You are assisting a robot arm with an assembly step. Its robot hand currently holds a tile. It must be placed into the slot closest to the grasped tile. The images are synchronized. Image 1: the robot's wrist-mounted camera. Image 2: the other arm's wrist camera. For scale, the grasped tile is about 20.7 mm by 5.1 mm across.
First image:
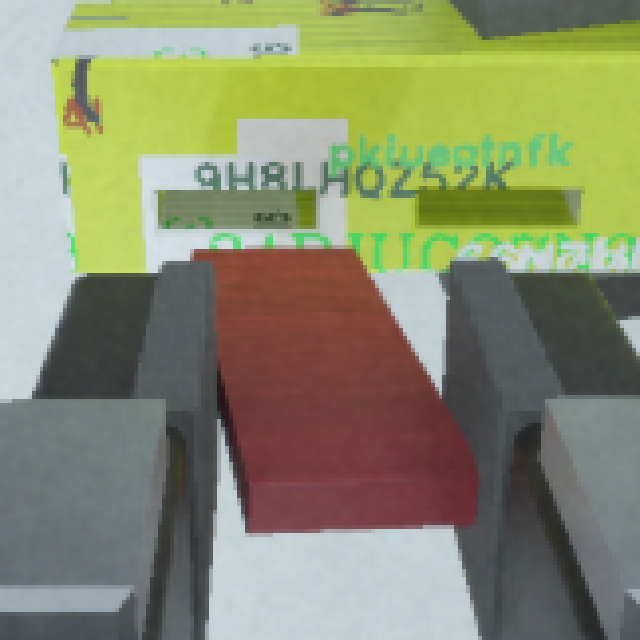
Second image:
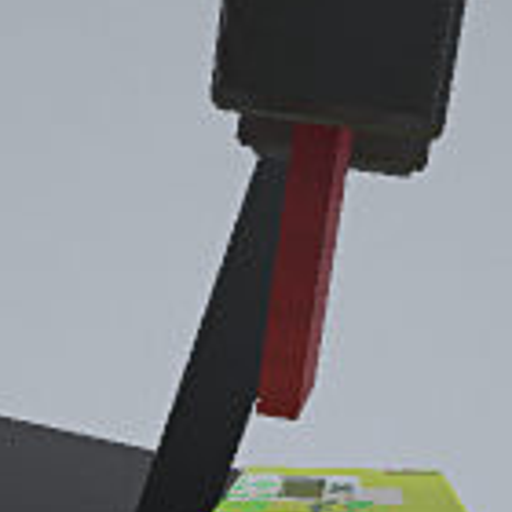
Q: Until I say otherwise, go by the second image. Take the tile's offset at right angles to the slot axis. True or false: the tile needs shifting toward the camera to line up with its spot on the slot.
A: False

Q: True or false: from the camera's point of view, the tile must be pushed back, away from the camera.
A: True

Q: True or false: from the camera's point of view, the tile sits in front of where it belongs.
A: True

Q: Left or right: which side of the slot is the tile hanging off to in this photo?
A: left

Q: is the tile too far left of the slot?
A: yes

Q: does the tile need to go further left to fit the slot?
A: no

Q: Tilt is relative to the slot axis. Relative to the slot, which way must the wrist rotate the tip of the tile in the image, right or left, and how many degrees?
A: Right, 7 degrees

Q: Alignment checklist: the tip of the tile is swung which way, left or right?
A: left

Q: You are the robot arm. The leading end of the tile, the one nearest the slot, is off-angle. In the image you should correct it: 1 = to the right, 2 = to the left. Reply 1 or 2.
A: 1

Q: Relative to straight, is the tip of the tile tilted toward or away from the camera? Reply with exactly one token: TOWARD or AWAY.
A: AWAY
